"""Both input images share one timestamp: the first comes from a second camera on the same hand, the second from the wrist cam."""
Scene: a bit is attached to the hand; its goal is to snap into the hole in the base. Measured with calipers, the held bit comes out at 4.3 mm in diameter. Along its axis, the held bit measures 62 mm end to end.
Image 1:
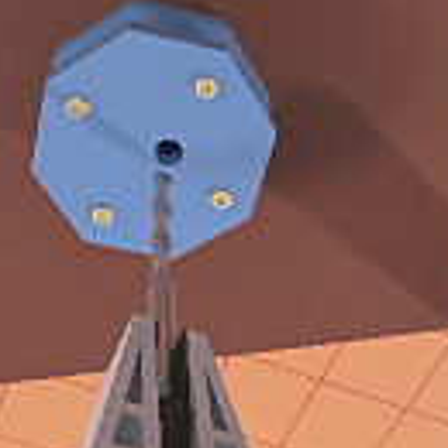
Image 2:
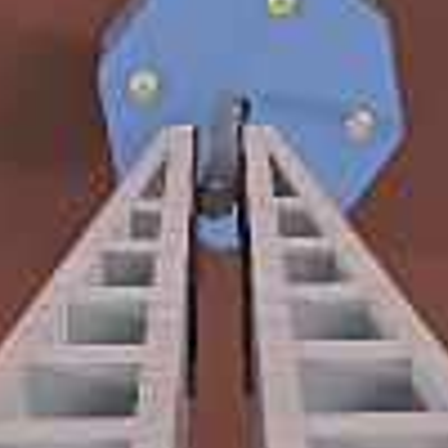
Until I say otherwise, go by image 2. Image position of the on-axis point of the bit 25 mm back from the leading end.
[226, 129]
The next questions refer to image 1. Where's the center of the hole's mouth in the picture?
[168, 153]
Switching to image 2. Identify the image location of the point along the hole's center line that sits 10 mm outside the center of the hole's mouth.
[235, 133]
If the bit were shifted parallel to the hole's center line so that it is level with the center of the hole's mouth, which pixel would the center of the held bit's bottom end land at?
[229, 89]
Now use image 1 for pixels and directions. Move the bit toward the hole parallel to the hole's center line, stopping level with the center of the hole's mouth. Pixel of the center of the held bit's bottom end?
[163, 169]
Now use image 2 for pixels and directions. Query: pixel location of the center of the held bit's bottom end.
[230, 95]
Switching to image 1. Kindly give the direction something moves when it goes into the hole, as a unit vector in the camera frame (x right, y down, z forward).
[0.02, -0.60, 0.80]
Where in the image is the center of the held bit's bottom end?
[163, 175]
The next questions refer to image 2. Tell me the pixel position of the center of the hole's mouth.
[233, 112]
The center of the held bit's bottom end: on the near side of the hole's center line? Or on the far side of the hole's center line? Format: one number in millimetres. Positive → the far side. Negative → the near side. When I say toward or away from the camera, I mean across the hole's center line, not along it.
-3.9
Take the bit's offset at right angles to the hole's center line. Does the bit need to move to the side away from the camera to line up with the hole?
Yes
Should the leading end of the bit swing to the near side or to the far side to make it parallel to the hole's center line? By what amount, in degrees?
8° to the near side
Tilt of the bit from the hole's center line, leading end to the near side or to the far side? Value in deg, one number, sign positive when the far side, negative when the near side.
8
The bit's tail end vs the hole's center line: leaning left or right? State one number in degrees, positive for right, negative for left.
-3
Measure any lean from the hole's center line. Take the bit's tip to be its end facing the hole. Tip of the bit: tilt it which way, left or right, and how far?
3° to the left
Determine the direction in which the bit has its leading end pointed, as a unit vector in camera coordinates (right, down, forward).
[0.00, -0.05, 1.00]
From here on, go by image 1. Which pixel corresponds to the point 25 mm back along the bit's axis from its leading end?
[162, 249]
